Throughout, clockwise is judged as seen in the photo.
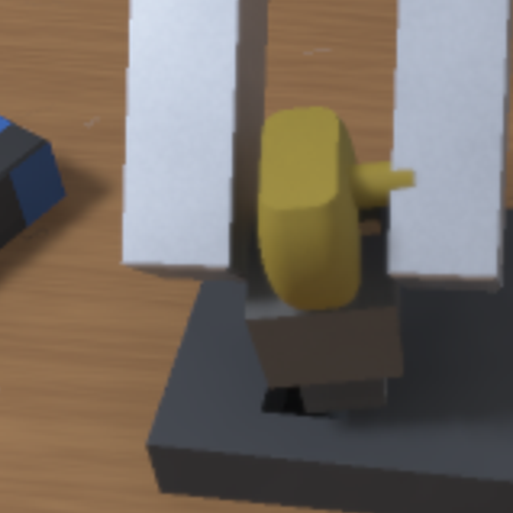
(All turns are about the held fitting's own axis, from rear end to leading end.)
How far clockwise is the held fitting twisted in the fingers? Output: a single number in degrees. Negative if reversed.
-7

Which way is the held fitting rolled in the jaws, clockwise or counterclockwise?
Counterclockwise
